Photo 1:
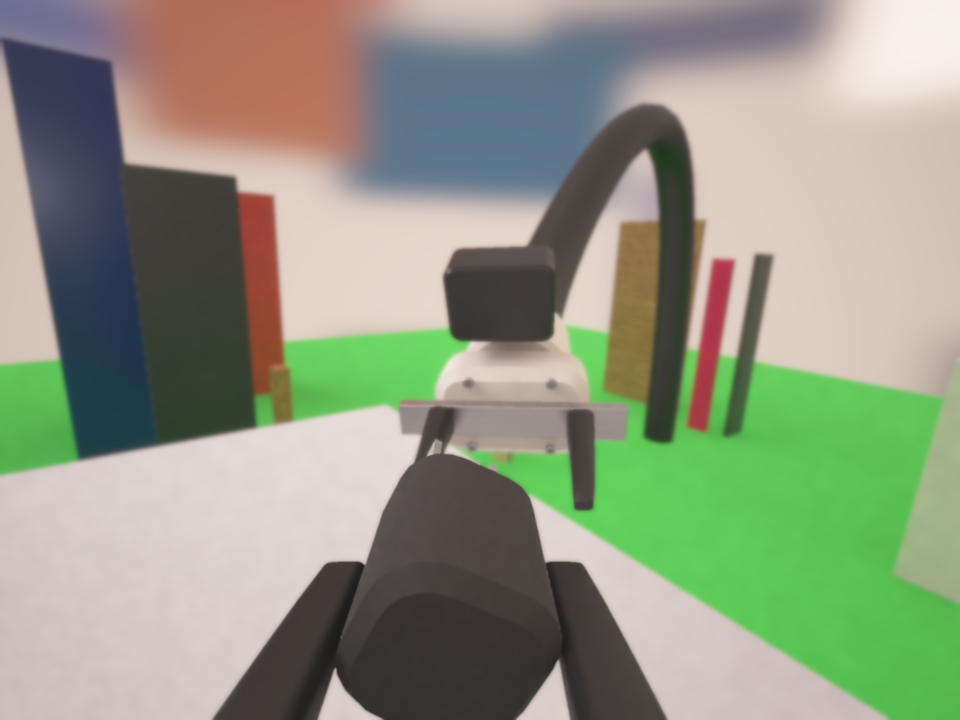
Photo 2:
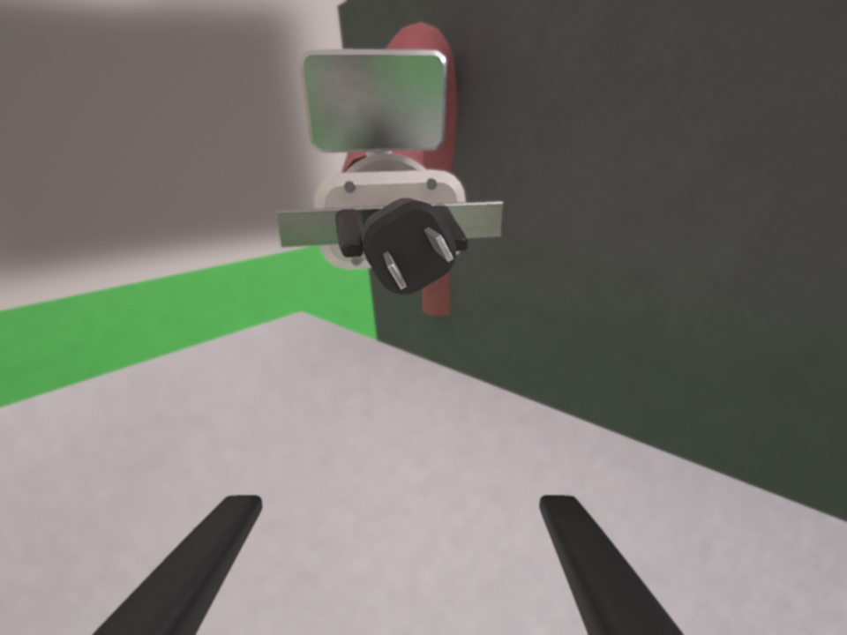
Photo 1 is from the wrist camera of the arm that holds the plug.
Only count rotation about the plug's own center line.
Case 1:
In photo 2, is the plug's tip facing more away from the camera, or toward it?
toward

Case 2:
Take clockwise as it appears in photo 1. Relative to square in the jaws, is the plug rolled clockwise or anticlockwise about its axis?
clockwise
